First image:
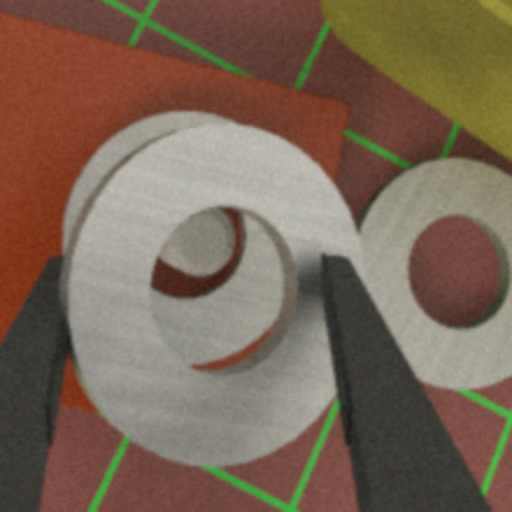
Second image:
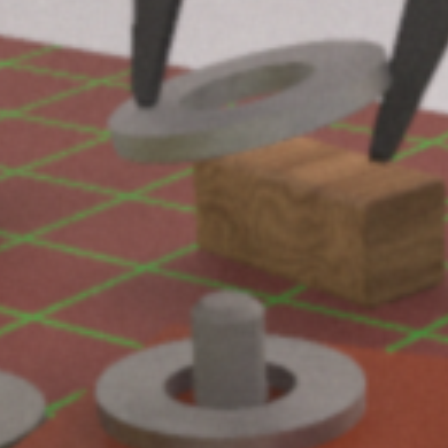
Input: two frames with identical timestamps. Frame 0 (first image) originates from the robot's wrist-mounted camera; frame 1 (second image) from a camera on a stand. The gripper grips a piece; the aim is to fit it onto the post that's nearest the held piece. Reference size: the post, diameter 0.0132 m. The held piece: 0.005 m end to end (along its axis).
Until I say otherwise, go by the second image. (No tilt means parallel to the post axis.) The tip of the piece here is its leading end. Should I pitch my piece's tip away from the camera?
Yes.
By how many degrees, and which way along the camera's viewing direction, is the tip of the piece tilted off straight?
2.2° toward the camera
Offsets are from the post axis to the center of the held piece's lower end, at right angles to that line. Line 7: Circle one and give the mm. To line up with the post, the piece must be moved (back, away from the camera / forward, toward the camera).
Forward, toward the camera, 3.9 mm
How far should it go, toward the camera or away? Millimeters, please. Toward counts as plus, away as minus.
+3.9 mm
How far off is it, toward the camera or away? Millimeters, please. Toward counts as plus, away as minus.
-3.9 mm
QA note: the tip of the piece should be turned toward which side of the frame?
Left
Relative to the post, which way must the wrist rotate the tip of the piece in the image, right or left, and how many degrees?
Left, 11.8 degrees
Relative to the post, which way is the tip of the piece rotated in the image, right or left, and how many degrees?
Right, 11.8 degrees
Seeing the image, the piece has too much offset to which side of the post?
The right
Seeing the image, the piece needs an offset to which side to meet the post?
The left
